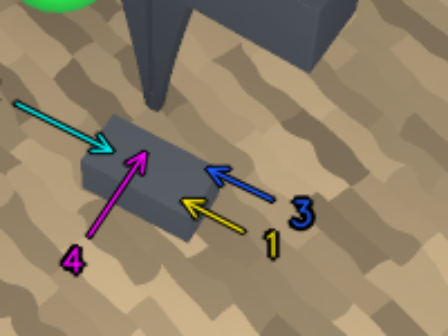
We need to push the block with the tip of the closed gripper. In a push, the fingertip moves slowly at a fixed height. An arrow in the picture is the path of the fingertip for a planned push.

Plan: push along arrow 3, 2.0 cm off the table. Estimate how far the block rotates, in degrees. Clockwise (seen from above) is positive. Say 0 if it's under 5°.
-6
